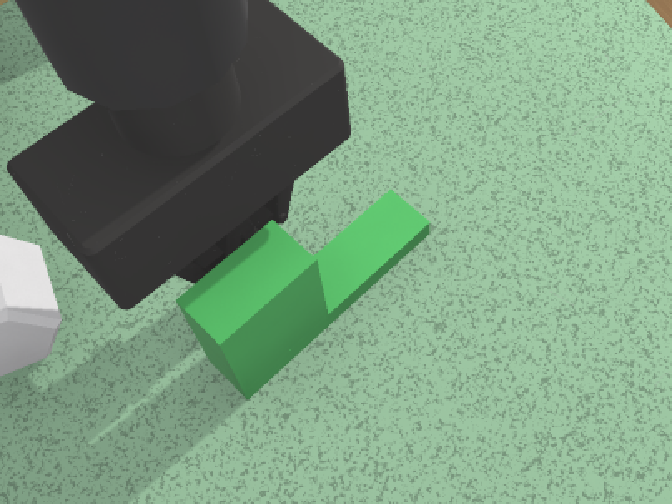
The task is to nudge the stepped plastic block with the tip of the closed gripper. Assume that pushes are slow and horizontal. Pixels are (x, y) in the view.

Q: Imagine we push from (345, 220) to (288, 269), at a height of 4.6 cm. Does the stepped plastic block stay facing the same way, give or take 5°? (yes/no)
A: yes
